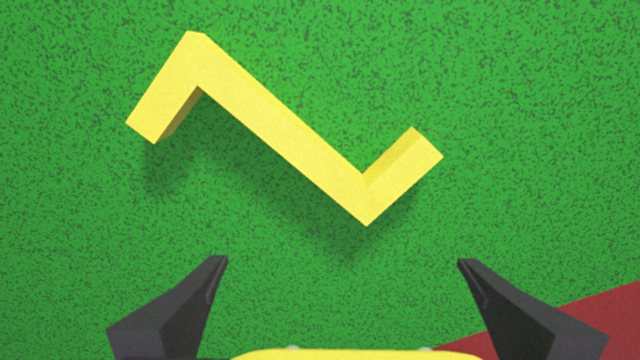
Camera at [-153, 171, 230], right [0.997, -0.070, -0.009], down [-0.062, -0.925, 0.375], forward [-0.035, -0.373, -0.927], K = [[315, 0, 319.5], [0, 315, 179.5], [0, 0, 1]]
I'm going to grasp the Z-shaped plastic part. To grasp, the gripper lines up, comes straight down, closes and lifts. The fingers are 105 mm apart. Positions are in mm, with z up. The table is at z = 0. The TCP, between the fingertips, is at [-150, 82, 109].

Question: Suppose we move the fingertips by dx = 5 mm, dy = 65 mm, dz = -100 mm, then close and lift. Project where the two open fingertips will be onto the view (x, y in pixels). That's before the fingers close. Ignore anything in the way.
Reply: [259, 89] and [414, 90]

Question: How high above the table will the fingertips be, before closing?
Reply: 9 mm

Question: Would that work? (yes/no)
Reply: no

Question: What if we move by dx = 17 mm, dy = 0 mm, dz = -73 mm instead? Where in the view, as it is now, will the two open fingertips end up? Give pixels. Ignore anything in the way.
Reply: [284, 191] and [440, 193]

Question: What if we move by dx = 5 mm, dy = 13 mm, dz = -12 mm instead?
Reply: [240, 219] and [460, 222]

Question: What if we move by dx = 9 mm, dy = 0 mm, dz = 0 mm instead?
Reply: [248, 257] and [477, 260]

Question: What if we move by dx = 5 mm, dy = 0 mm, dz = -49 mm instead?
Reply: [259, 209] and [433, 211]

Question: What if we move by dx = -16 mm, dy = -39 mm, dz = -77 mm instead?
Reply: [245, 240] and [388, 242]

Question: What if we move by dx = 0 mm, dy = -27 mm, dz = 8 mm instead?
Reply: [233, 316] and [458, 319]

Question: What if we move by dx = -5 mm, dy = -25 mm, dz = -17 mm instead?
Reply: [235, 277] and [430, 279]

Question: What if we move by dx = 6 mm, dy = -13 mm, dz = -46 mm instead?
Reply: [262, 230] and [435, 232]
